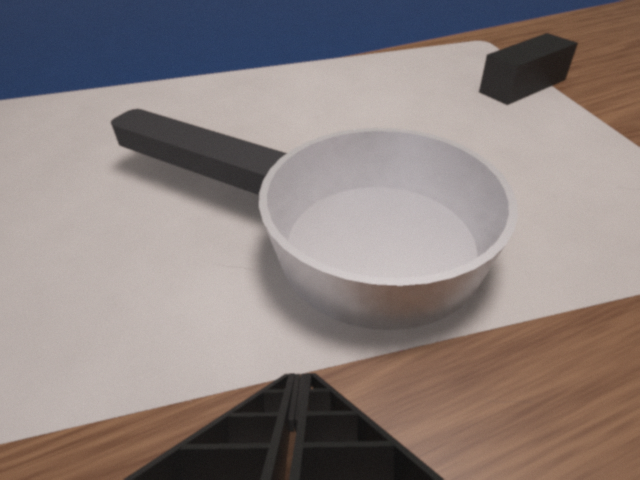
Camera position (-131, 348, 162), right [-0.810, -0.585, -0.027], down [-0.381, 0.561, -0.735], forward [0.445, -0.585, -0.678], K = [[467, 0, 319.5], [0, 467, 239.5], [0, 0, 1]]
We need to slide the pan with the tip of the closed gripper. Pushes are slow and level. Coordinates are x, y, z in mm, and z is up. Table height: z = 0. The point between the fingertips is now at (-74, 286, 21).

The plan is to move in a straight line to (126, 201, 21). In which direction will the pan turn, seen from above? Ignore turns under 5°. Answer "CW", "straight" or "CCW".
CW
